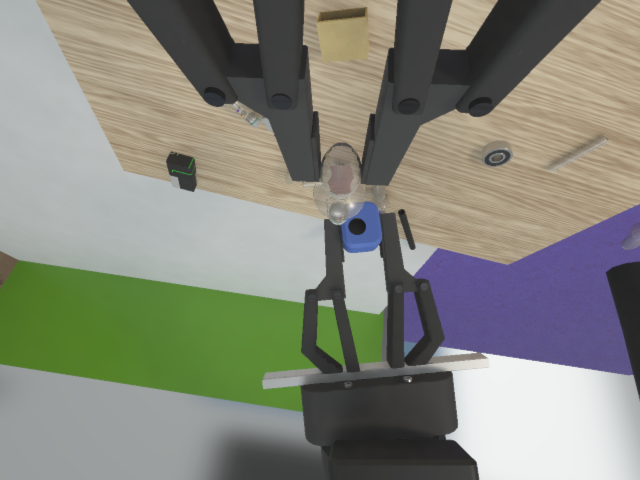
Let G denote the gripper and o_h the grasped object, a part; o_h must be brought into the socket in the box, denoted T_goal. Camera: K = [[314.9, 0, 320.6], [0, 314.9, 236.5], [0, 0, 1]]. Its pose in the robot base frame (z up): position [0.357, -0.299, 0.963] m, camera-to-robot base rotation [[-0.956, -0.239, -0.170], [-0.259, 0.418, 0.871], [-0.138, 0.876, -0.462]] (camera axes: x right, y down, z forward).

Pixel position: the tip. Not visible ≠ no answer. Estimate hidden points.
[338, 216]

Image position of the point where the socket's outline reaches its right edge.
[365, 227]

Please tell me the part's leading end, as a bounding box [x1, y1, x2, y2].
[330, 209, 345, 223]

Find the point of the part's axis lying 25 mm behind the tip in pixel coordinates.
[338, 202]

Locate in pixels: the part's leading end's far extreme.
[339, 209]

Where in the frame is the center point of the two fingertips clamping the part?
[340, 171]

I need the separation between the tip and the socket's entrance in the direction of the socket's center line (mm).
12.6

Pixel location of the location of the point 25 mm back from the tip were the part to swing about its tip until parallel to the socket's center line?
[339, 199]

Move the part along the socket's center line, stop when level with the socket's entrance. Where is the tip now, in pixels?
[337, 223]

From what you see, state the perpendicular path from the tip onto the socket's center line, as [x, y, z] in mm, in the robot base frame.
[-11.1, -3.0, 0.2]

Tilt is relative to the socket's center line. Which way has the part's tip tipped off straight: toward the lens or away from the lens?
Away from the lens, by 3°.

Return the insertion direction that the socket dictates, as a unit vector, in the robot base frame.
[-0.26, 0.94, -0.23]
